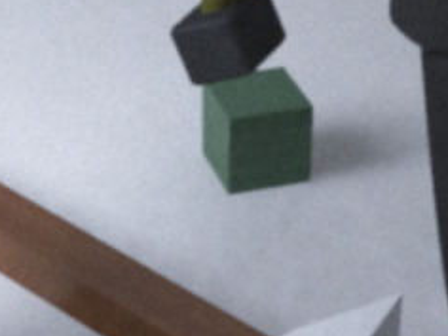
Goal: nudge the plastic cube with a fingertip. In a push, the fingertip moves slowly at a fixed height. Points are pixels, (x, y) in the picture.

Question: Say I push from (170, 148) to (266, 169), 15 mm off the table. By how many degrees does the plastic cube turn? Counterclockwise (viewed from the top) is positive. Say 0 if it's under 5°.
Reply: 40
